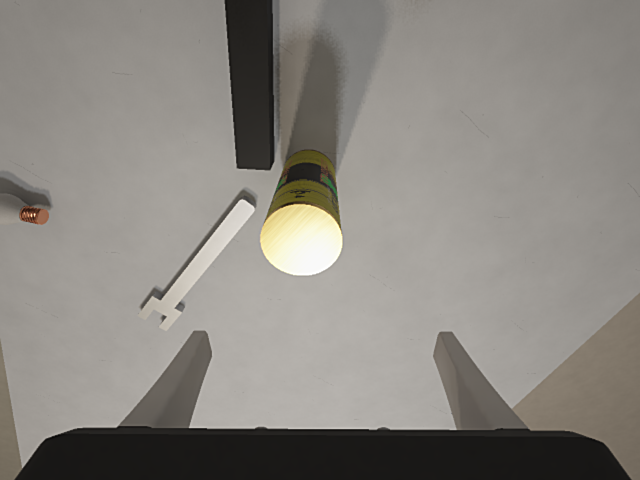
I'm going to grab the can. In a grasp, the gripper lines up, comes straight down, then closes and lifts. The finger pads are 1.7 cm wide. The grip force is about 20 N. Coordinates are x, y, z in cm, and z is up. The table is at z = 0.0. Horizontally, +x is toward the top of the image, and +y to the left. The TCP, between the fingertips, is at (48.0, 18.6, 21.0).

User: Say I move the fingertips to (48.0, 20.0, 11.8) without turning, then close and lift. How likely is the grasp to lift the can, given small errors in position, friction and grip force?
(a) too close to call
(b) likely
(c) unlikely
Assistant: b
